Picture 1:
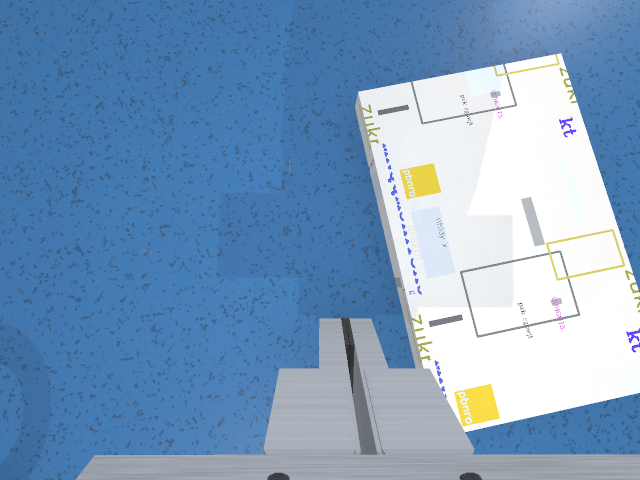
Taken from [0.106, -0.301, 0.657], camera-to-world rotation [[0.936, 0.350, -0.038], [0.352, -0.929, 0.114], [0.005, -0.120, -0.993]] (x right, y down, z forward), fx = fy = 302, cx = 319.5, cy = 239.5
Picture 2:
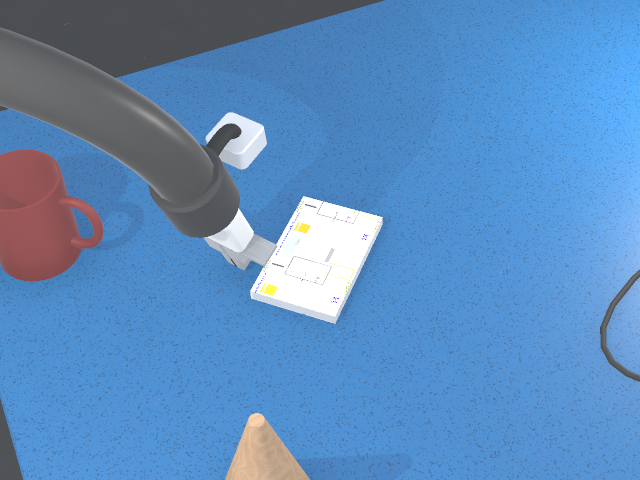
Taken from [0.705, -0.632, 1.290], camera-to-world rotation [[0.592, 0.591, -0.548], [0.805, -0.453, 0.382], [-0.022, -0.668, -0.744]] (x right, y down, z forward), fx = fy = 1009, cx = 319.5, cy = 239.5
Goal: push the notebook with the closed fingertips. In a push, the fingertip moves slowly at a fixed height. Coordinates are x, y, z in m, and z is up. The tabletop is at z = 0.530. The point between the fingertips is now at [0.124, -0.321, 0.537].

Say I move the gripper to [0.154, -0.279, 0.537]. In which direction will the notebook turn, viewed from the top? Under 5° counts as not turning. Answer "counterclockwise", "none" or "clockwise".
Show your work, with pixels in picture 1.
The push goes from [344, 341] to [453, 267].
In picture 1, it goes mostly right.
The center of mass is at [496, 232].
The push's line passes through the center of mass.
Pushing right, through the center of mass, slides it with almost no turn.
Answer: none

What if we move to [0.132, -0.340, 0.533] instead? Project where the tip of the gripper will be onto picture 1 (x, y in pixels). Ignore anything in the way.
[345, 395]

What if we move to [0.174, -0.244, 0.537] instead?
[525, 204]

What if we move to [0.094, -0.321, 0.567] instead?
[256, 326]

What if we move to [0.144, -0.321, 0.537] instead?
[393, 360]

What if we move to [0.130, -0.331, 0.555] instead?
[356, 393]
